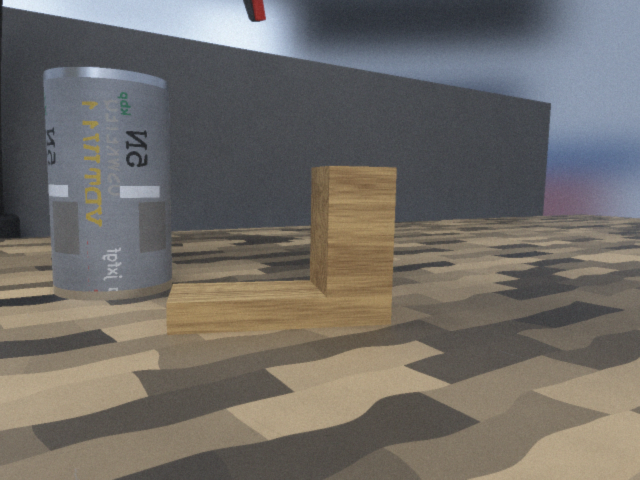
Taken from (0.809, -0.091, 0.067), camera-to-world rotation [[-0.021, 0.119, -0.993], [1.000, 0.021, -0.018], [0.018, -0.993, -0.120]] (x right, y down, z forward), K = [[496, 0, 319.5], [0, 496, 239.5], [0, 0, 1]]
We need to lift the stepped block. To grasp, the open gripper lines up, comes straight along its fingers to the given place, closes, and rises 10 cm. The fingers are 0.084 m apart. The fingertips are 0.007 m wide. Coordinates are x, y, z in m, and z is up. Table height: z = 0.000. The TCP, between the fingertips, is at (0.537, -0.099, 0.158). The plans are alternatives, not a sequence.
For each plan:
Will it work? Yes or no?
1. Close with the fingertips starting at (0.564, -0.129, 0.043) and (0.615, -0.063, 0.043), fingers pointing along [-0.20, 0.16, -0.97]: No
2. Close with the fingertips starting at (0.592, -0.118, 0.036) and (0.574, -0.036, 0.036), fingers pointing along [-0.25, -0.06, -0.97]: Yes
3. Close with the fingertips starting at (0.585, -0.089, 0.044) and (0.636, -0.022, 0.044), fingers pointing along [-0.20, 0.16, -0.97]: No
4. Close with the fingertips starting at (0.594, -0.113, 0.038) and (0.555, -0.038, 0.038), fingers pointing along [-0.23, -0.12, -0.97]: Yes
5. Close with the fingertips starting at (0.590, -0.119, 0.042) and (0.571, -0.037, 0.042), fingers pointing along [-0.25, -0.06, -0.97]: Yes
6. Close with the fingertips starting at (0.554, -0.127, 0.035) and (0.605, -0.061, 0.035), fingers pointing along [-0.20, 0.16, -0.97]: No
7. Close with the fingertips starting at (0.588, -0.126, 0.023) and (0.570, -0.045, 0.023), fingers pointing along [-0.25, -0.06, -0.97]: Yes
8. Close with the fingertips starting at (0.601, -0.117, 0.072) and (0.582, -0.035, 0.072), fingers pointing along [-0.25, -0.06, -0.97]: No
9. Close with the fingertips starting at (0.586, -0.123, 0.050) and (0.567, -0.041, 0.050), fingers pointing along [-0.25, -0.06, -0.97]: Yes
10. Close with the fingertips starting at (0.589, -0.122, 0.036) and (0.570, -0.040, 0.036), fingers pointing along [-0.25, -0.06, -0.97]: Yes
